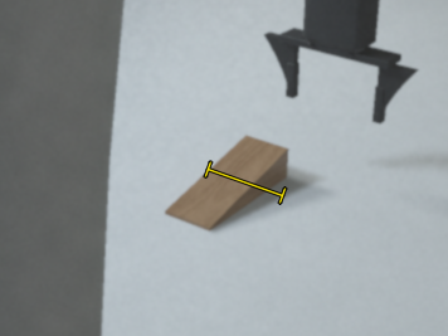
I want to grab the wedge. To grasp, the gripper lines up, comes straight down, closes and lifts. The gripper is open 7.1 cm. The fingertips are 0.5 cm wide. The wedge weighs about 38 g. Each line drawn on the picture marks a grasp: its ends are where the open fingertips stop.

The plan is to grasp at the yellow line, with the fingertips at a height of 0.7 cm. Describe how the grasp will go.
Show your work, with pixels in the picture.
Open fingertips: (208, 169) and (282, 195)
Way in: clear.
The fingers overlap it by 1.1 cm from their tips.
Width at the pads: 4.0 cm
Once gripped, the pads press on it head-on.
Weight: about 38 g
Center of mass: (239, 178), 0.0 cm horizontally from the middle of where it's gripped
The pads can hold that.
Answer: It's held firmly, and lifts cleanly.
